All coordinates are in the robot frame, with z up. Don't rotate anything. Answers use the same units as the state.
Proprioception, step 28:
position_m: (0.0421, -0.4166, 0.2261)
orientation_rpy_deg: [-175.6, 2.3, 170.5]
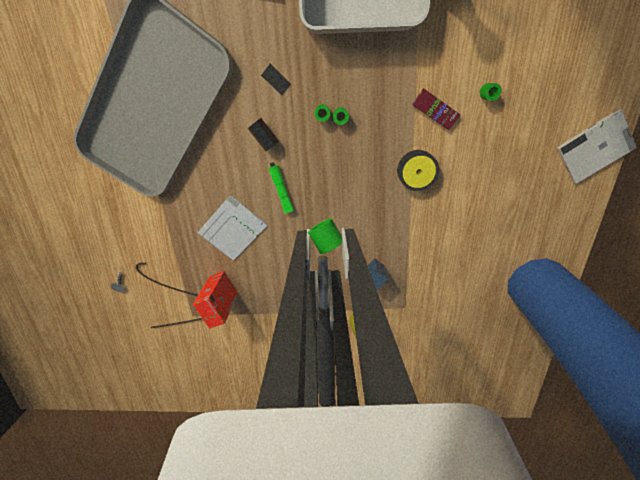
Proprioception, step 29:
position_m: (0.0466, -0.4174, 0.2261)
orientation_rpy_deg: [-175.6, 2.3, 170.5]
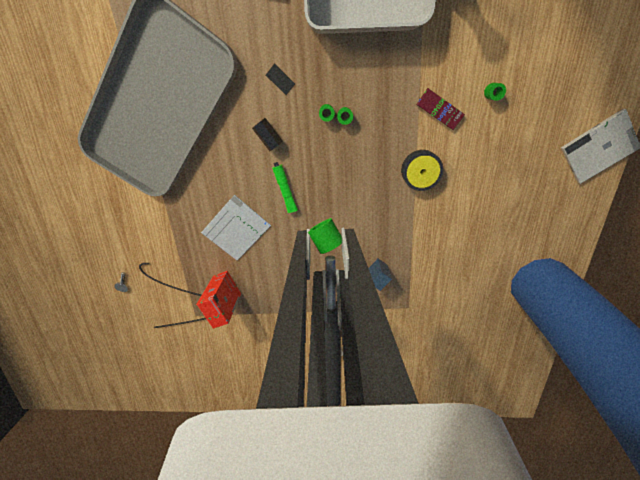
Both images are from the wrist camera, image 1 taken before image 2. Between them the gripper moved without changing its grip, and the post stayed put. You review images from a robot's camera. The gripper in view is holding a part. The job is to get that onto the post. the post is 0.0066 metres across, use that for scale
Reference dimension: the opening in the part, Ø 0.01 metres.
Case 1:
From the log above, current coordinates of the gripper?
(0.0466, -0.4174, 0.2261)
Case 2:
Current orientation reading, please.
[-175.6, 2.3, 170.5]
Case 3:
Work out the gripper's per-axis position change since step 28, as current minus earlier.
(0.0045, -0.0008, 0.0000)
